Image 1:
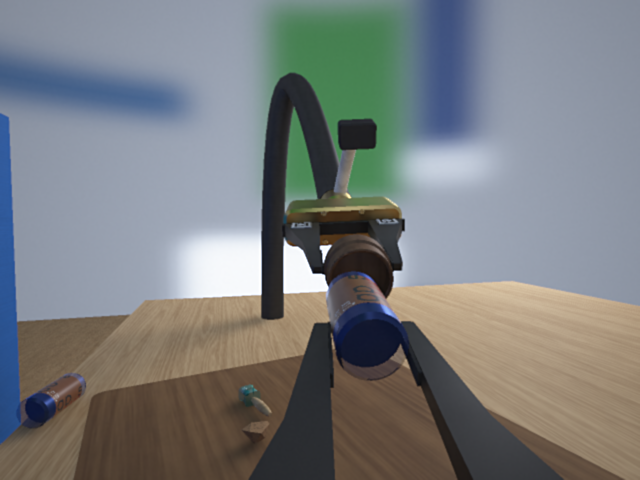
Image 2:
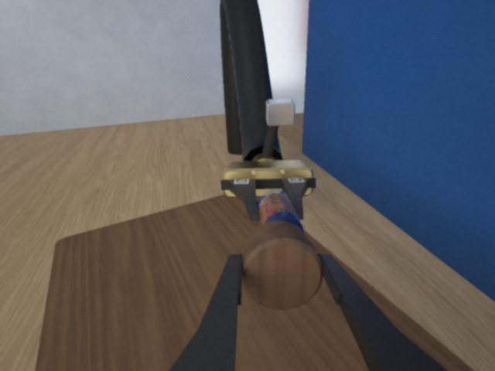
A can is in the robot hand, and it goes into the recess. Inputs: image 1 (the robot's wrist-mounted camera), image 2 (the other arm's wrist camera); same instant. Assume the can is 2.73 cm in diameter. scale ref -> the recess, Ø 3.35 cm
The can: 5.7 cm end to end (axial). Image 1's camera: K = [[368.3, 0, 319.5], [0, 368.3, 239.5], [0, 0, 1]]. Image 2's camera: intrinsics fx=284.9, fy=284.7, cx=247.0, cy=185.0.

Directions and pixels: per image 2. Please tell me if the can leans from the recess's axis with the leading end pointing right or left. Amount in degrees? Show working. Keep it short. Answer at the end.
Leading end at (284, 235)
50 mm back along its center line: (274, 206)
If it were straight, that would be at (276, 210)
The difference has a component of 1.2 px left
At about 1.2 px/mm, that's 1.2 / 1.2 = 1.0 mm
Its back end leans asin(1.0 / 50) = 1° that way, so its leading end points right
Answer: Right, 1°

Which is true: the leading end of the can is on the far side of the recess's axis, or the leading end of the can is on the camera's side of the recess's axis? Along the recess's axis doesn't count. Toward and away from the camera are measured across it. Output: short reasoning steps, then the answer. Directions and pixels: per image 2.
Image 2: leading end at (284, 235), recess at (277, 249)
Image 1: leading end at (352, 296), recess at (360, 281)
Let g be the gap along the axis, d the offset away from image 2's camera, and s the offset to the right in image 2
s ≈ 6.7 mm
In image 2 it looks 8.1 mm out along the axis: 0.47 g - 0.88 d + 0.04 s = 8.1
In image 1 it looks 6.0 mm out along the axis: 0.37 g + 0.79 d - 0.48 s = 6.0
Solving: g = 20.5 mm, d = 2.1 mm
Answer: Far side

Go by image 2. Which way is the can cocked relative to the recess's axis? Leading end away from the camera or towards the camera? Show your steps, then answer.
Leading end at (284, 235)
50 mm back along its center line: (274, 206)
If it were straight, that would be at (276, 210)
The difference has a component of 4.0 px towards the camera
At about 1.13 px/mm, that's 4.0 / 1.13 = 3.5 mm
Its back end leans asin(3.5 / 50) = 4° that way, so its leading end points away from the camera
Answer: Away

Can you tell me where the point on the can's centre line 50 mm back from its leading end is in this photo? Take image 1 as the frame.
(369, 340)

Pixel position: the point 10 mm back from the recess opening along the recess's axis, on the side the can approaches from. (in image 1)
(362, 287)

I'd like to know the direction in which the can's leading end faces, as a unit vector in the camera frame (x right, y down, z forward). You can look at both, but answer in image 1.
[-0.05, -0.18, 0.98]

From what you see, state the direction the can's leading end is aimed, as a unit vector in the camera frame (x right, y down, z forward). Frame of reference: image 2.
[0.04, 0.31, -0.95]

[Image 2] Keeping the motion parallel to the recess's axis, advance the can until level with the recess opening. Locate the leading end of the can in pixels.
(288, 250)

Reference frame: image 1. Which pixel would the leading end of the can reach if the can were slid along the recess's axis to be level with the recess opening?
(348, 281)

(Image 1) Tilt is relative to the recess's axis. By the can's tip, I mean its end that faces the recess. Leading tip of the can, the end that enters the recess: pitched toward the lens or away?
Away

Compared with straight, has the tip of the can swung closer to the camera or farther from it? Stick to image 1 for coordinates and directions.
farther
